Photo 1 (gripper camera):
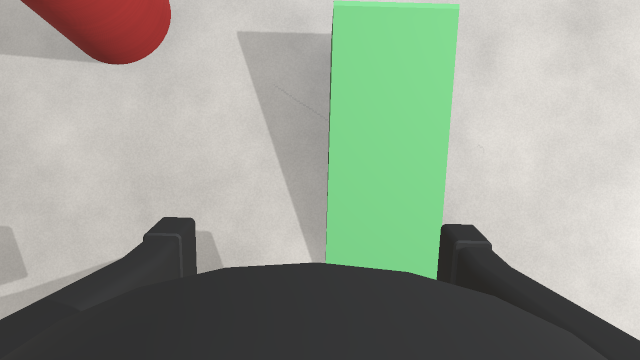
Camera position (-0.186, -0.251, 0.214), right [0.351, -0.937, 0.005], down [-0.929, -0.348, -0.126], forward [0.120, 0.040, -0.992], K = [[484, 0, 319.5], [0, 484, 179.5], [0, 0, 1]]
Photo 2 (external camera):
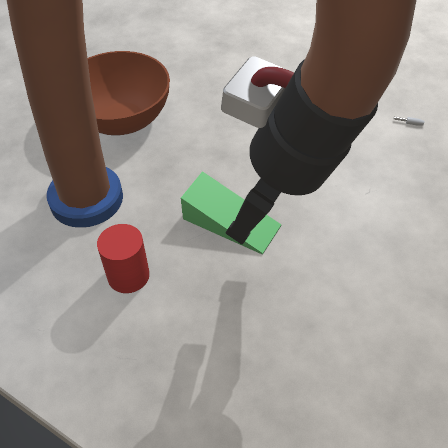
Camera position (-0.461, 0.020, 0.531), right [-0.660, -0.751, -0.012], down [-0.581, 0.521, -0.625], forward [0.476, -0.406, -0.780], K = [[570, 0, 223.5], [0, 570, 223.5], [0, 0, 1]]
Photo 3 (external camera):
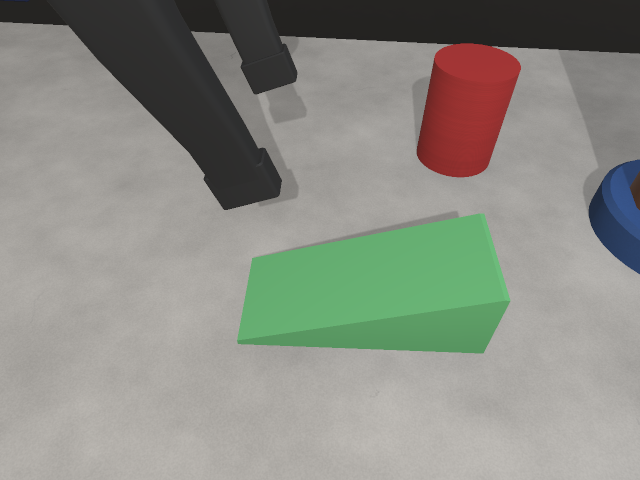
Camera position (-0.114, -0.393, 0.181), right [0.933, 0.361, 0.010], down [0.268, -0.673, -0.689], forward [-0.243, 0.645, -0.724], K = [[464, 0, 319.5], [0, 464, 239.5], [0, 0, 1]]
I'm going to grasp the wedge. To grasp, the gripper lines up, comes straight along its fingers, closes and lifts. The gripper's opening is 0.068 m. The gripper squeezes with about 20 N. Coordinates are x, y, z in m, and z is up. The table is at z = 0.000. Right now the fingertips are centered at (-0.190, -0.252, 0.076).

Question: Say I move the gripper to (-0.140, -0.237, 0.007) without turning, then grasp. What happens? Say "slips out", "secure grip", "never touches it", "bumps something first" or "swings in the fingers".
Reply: bumps something first
